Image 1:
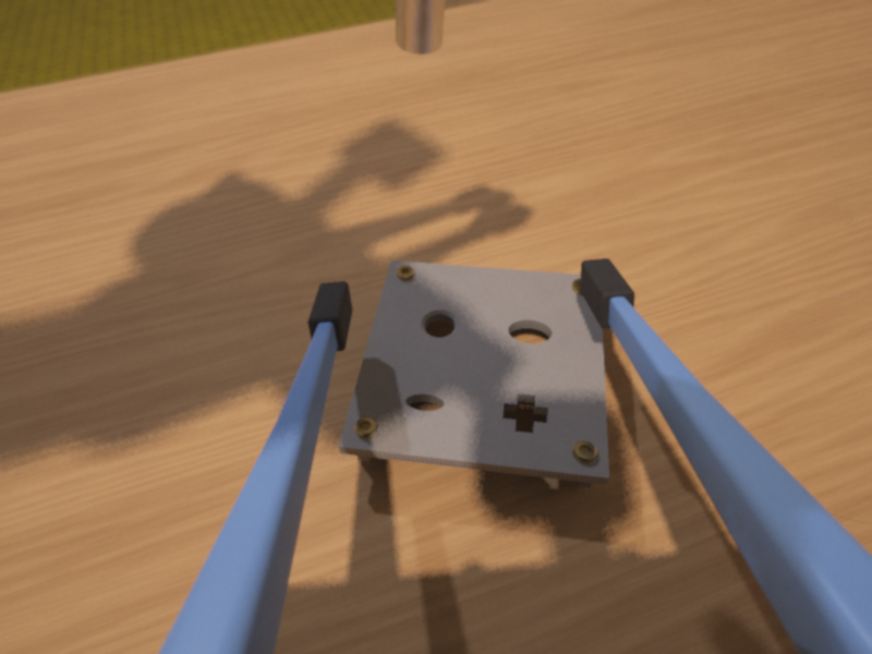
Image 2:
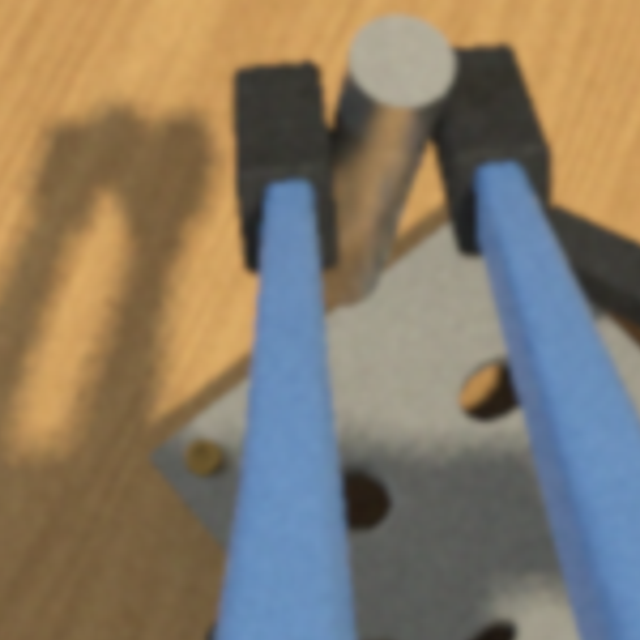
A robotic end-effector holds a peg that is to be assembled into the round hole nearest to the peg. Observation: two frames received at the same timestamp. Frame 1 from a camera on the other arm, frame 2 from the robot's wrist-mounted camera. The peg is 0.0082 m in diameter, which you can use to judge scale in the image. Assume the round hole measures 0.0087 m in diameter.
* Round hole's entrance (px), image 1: (439, 323)
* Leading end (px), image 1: (419, 41)
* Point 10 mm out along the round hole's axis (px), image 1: (438, 299)
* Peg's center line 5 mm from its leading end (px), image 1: (420, 12)
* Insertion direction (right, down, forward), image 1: [0.04, 0.64, 0.76]
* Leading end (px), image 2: (338, 268)
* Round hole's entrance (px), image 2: (360, 498)
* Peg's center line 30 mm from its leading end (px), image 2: (385, 115)
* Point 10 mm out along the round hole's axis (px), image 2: (359, 476)
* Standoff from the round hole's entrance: 76.0 mm
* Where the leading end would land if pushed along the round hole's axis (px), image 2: (349, 500)
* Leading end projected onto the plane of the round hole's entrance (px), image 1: (435, 321)
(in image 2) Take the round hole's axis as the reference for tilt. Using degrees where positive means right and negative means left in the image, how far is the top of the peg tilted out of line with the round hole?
8°
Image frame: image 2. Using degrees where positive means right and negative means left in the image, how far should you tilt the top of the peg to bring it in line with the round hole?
-8°
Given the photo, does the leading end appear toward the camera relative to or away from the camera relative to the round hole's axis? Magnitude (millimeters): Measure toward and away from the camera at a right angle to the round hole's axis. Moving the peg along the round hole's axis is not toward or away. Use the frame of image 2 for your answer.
Toward, 0.2 mm
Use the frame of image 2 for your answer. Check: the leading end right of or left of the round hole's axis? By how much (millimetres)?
Left, 1.5 mm
